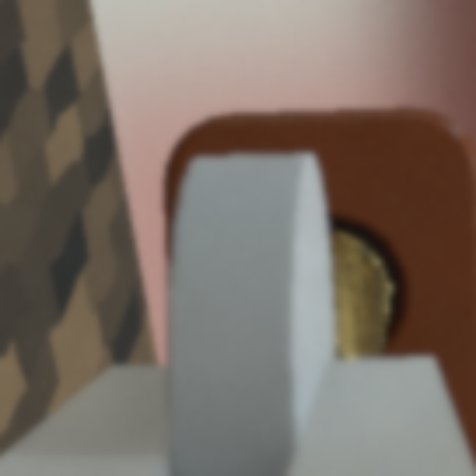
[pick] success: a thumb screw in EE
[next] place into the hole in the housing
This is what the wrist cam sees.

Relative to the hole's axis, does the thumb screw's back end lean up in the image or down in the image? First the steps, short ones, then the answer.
Tip at [322, 294]
30 mm back along its center line: [279, 422]
If it were straight, that would be at [314, 316]
The difference has a component of 106.3 px down in the image
At about 17.48 px/mm, that's 106.3 / 17.48 = 6.1 mm
Its back end leans asin(6.1 / 30) = 12° that way, so its tip points up in the image
So: down
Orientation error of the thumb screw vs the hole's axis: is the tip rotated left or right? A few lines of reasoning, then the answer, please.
Tip at [322, 294]
30 mm back along its center line: [279, 422]
If it were straight, that would be at [314, 316]
The difference has a component of 34.9 px left
At about 17.64 px/mm, that's 34.9 / 17.64 = 2.0 mm
Its back end leans asin(2.0 / 30) = 4° that way, so its tip points right
So: right
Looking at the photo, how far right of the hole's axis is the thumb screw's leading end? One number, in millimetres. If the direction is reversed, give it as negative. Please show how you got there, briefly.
Tip at [322, 294], hole at [328, 294]
Gap along the axis ≈ 1.1 mm
Pushed straight in, it lands at [322, 293]
Its miss has a component of 5.9 px left
Scale that way ≈ 13.76 px/mm
Offset = 5.9 / 13.76 = 0.4 mm
So: -0.4
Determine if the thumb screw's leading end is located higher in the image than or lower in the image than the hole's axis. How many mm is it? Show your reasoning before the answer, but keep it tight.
Tip at [322, 294], hole at [328, 294]
Gap along the axis ≈ 1.1 mm
Pushed straight in, it lands at [322, 293]
Its miss has a component of 0.9 px up in the image
Scale that way ≈ 13.67 px/mm
Offset = 0.9 / 13.67 = 0.1 mm
So: higher, 0.1 mm
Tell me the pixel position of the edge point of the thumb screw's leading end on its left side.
[256, 293]
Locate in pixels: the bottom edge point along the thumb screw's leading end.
[323, 358]
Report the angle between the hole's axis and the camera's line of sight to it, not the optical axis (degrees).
3°
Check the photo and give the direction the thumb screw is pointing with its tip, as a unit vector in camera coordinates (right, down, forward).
[-0.03, -0.22, 0.97]
